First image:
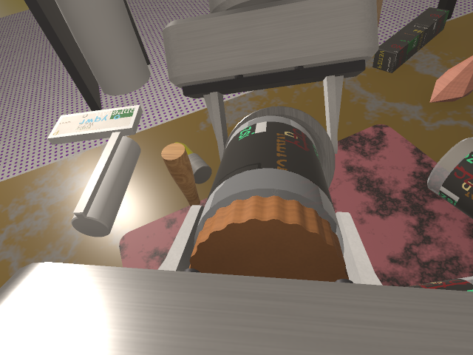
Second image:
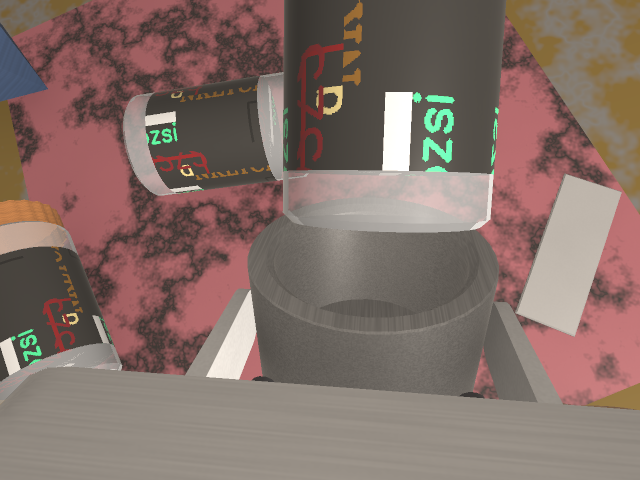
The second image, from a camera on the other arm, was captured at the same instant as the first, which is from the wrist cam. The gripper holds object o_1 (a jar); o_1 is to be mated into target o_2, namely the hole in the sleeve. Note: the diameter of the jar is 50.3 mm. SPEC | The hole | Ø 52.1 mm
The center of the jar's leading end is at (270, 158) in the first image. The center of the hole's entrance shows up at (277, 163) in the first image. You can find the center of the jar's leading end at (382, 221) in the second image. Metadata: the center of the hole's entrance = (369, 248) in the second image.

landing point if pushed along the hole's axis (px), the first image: (271, 158)
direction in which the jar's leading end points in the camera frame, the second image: [-0.02, 0.99, 0.13]
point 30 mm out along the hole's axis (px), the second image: (373, 139)
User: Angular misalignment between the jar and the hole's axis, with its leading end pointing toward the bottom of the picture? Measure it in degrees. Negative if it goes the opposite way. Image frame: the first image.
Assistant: -23
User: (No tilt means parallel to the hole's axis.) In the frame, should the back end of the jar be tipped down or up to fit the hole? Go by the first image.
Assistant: up
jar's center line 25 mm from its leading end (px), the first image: (269, 179)
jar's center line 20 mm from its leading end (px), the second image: (386, 140)
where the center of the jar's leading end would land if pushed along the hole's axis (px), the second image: (381, 254)
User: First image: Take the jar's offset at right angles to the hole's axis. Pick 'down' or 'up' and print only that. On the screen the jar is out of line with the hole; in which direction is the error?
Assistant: up
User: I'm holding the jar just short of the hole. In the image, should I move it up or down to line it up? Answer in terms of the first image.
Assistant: down
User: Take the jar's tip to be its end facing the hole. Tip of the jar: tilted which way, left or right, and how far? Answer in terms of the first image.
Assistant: 2° to the left
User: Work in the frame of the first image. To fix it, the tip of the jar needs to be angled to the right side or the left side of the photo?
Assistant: It needs to be angled to the right side.
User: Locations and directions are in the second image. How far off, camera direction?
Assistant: 2.9 mm too close to the camera.
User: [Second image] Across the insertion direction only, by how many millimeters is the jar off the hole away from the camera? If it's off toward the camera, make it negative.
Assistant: -2.9 mm
